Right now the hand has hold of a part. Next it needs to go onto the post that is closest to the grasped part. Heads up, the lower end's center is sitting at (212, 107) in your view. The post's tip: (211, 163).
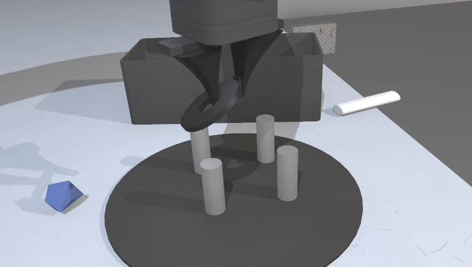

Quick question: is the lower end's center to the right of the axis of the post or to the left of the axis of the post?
right
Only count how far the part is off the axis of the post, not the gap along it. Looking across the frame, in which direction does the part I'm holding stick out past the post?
To the right.
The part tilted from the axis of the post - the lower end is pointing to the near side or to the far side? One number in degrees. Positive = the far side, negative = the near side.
1
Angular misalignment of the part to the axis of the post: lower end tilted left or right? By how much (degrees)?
right, 32°
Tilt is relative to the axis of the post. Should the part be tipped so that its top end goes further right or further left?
right
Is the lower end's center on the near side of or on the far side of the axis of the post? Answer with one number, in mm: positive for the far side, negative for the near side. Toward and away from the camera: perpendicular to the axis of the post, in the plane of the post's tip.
-1.0
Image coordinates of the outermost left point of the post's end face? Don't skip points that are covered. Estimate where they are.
(200, 164)
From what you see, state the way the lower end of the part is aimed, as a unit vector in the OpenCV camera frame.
[0.57, 0.70, 0.44]
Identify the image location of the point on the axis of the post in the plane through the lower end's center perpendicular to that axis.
(205, 107)
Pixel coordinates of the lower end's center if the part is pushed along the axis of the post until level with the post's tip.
(217, 163)
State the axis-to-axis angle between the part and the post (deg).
32°
